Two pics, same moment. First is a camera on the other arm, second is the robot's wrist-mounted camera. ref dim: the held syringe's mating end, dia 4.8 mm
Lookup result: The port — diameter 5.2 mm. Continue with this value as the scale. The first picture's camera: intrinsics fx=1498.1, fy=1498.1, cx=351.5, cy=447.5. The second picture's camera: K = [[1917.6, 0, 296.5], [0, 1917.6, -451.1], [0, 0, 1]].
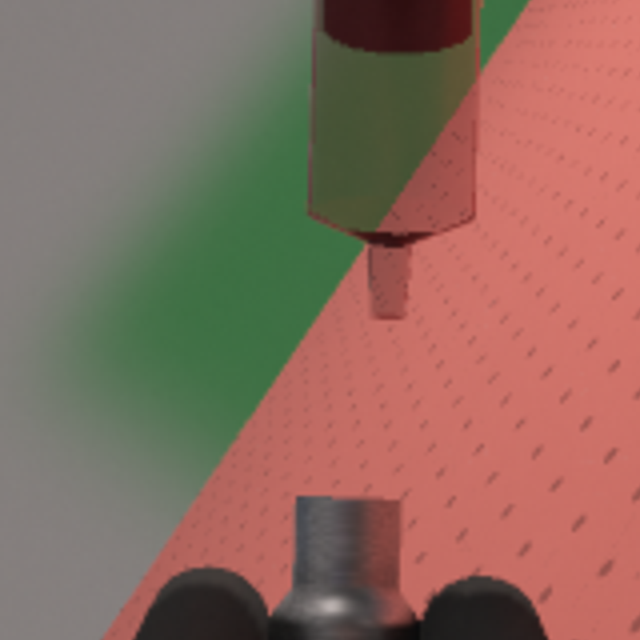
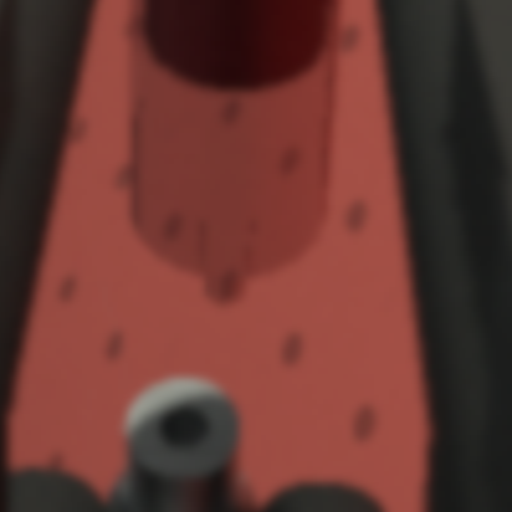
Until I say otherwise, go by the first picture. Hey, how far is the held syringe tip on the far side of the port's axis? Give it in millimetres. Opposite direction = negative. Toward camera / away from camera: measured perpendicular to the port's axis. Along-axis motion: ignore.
-0.6
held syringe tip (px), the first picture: (387, 317)
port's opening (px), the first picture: (348, 499)
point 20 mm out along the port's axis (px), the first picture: (354, 314)
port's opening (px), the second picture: (183, 426)
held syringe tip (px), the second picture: (225, 289)
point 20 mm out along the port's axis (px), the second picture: (188, 280)
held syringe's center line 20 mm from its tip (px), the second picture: (231, 129)
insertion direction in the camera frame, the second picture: [-0.05, 0.90, 0.44]
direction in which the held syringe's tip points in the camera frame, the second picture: [-0.05, 0.90, 0.44]
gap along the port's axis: 19.8 mm
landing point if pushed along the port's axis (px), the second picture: (219, 434)
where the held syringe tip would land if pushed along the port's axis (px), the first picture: (381, 499)

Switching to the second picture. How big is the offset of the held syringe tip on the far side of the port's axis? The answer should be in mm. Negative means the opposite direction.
-0.8
